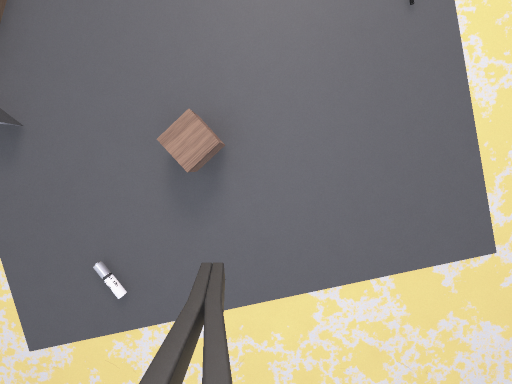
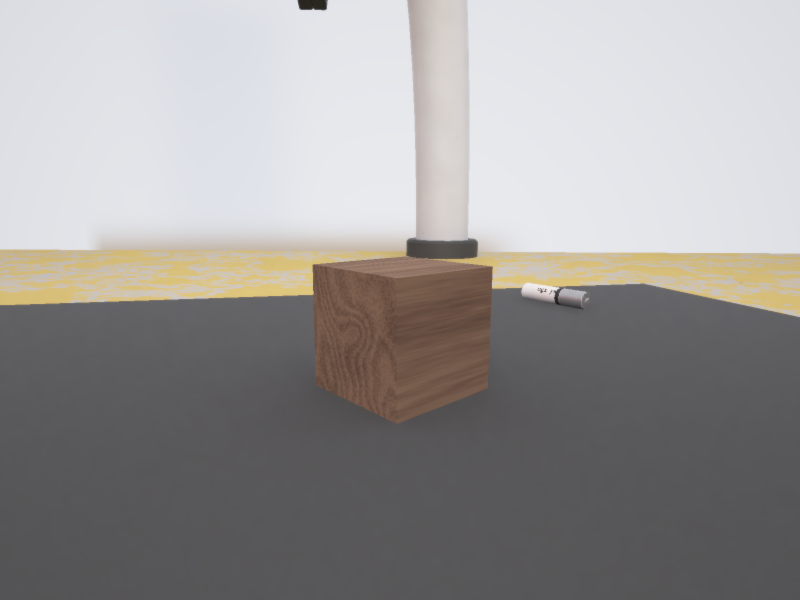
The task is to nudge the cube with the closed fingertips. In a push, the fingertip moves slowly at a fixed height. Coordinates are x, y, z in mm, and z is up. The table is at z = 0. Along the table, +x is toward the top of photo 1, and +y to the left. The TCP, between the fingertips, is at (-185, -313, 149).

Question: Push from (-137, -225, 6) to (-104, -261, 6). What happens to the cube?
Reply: It slides, and turns clockwise by about 20° (seen from above).
